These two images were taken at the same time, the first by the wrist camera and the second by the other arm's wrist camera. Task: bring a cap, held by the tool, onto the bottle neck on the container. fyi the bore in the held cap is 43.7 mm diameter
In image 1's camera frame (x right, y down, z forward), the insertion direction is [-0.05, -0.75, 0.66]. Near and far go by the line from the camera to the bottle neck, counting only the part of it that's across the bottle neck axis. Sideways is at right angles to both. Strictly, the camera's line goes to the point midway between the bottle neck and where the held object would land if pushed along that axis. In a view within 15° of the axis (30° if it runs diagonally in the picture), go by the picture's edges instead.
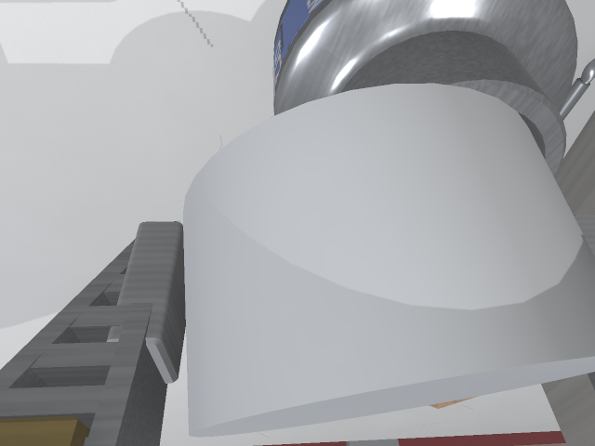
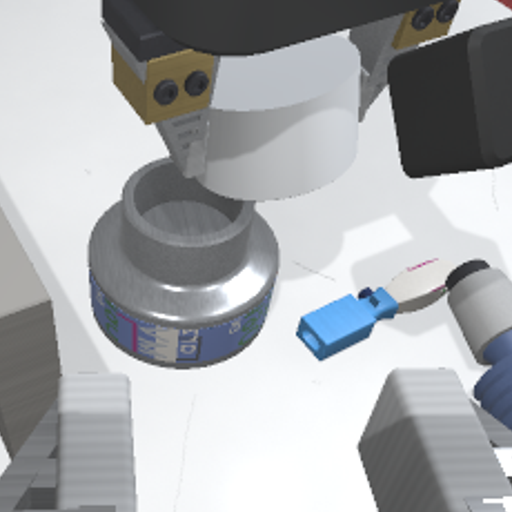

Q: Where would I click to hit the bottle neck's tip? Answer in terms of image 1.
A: x=447, y=183
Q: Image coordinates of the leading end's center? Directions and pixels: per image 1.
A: x=354, y=207
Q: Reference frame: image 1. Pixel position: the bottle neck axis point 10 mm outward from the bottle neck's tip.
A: x=463, y=222
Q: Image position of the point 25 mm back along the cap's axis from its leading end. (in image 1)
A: x=398, y=390
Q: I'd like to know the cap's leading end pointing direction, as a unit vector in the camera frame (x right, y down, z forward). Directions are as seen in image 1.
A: [-0.15, -0.88, 0.46]
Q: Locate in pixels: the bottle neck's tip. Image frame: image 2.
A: x=188, y=196
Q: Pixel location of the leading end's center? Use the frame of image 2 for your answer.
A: x=273, y=155
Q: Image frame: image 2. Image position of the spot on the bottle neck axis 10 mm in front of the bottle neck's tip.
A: x=190, y=171
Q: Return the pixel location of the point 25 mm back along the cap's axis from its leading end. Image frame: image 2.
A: x=268, y=72
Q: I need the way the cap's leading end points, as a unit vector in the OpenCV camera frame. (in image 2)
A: [0.19, 0.68, 0.71]
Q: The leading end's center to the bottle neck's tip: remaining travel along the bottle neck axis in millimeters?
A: 16 mm
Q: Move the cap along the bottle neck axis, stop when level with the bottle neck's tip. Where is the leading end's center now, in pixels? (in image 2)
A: x=264, y=197
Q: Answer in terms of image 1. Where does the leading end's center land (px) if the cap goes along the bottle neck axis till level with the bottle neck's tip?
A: x=341, y=139
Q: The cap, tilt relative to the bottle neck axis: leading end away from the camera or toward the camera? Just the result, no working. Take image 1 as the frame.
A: Toward
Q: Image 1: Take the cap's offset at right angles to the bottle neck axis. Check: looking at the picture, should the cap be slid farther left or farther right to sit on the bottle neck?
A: Farther right
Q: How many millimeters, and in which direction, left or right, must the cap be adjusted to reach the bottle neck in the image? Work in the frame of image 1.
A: 15 mm, right
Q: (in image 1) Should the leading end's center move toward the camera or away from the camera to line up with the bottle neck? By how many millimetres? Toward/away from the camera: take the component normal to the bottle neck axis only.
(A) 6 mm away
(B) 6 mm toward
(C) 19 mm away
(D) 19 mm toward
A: C
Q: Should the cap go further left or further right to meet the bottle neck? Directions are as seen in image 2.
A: left
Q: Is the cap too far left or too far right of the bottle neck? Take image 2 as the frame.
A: right
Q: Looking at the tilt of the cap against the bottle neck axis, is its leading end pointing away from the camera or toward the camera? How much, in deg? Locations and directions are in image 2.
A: Toward, 7°
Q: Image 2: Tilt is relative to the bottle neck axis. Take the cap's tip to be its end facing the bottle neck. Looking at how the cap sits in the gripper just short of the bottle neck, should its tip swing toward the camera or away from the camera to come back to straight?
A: Its tip should swing 7° away from the camera.
